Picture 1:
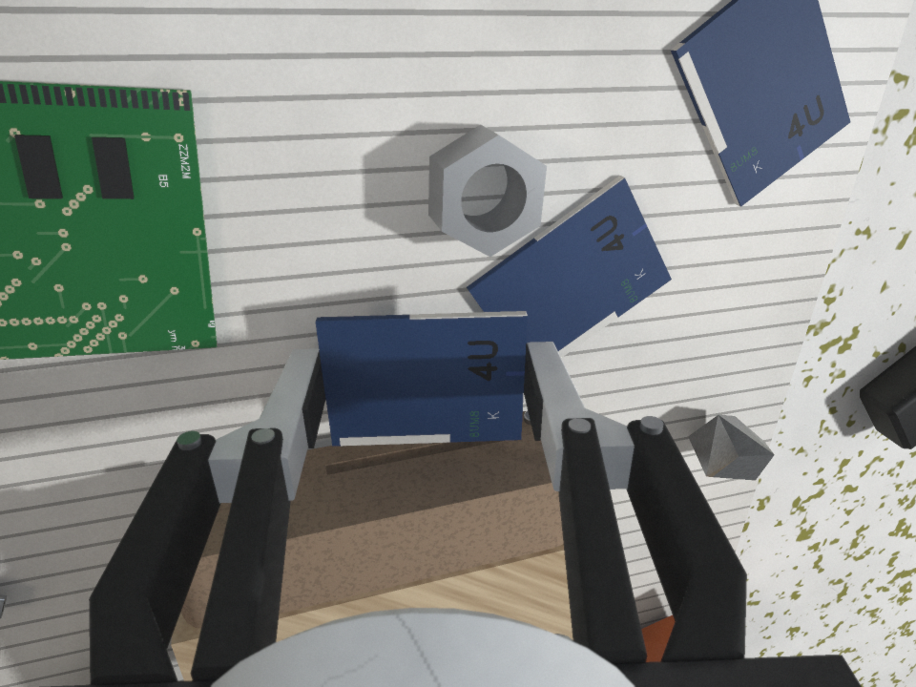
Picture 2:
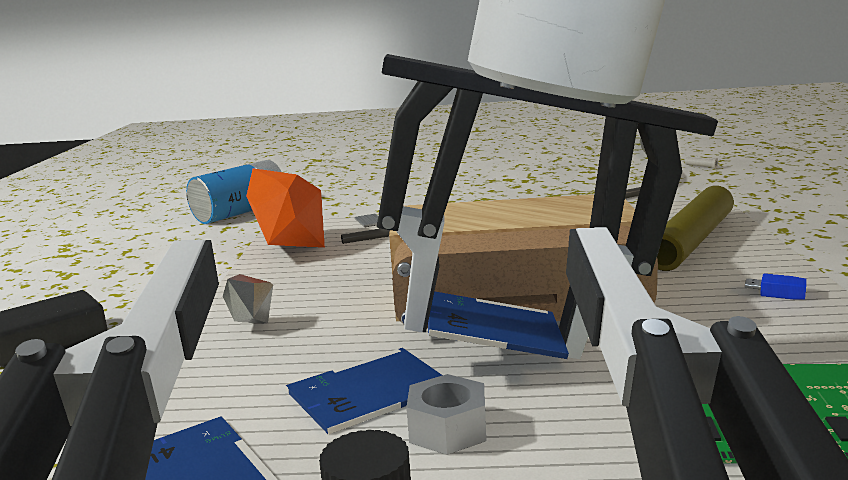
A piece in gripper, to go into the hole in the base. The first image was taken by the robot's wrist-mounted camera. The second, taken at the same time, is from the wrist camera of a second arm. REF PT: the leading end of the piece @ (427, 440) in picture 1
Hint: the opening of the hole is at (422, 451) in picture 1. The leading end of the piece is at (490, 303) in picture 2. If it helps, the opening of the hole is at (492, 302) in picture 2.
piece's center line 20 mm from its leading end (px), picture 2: (494, 323)
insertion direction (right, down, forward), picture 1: [0.02, 0.87, 0.50]
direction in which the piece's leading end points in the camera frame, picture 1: [0.02, 0.87, 0.50]
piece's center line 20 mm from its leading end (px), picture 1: (424, 379)
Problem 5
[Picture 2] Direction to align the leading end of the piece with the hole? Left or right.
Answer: right
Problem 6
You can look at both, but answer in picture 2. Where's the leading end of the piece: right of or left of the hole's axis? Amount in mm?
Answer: 1 mm left
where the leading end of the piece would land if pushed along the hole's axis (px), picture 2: (489, 299)
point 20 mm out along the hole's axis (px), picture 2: (496, 321)
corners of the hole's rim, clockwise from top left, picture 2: (427, 301), (556, 293), (556, 303), (428, 310)
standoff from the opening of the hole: 4 mm
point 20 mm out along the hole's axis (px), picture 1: (419, 392)
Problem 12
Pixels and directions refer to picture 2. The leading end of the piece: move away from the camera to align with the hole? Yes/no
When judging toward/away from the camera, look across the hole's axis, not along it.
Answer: yes
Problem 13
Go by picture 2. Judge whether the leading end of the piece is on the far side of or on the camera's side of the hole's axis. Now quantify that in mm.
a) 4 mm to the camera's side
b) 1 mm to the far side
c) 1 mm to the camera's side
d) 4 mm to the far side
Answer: c
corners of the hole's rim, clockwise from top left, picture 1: (325, 464), (509, 429), (515, 438), (327, 475)
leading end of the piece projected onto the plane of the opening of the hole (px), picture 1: (427, 453)
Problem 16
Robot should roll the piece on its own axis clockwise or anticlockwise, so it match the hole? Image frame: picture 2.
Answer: anticlockwise
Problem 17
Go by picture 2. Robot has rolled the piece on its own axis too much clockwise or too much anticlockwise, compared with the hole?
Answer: clockwise
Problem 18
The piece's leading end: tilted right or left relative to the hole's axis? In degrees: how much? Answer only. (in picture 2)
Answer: 0 degrees
